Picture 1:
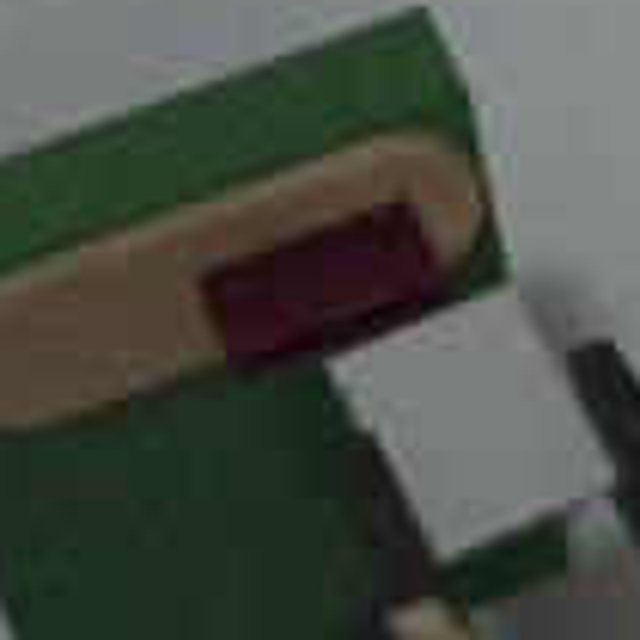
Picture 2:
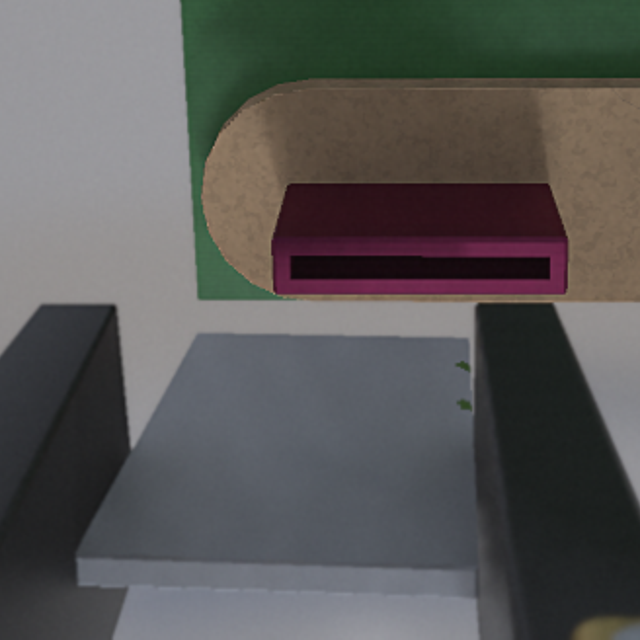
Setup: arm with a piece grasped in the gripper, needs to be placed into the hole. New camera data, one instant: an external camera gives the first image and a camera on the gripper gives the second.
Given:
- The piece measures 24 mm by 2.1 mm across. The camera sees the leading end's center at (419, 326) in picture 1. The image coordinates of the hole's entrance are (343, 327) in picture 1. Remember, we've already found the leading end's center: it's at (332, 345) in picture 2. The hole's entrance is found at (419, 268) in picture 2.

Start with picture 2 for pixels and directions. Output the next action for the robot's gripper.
Swing the piece's back end 3 deg to the right and 5 deg further from the camera, pivoting on its leading end. Move the piece 8 mm to the right and 4 mm nearer to the camera. Then push it straight in.
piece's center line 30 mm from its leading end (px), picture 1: (520, 512)
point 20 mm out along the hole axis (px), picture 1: (400, 442)
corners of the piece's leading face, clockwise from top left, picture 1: (325, 360), (509, 282), (511, 292), (328, 370)
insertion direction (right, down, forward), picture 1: [-0.45, -0.69, 0.57]
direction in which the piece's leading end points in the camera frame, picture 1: [-0.48, -0.73, 0.48]
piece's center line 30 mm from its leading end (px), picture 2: (279, 556)
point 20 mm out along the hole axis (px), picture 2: (422, 386)
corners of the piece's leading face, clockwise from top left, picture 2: (197, 331), (469, 336), (469, 359), (198, 353)
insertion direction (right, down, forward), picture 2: [0.03, -0.26, 0.97]
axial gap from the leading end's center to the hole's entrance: 7 mm
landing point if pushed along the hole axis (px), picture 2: (337, 305)
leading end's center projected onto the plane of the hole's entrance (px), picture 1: (398, 284)
